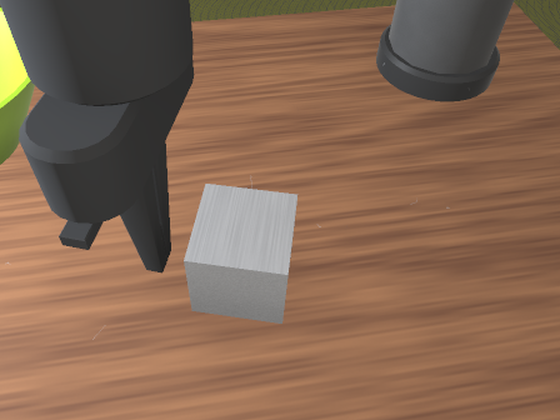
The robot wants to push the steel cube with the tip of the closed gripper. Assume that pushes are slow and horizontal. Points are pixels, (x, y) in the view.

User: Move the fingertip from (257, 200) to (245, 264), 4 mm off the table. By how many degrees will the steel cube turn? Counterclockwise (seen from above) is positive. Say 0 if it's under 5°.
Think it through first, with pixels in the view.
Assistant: In the view, it goes mostly down.
The center of mass is at (244, 253). Projected to the push's height, it's at (244, 273).
The push's line passes through the center of mass.
Pushing down, through the center of mass, slides it with almost no turn.
Answer: 0
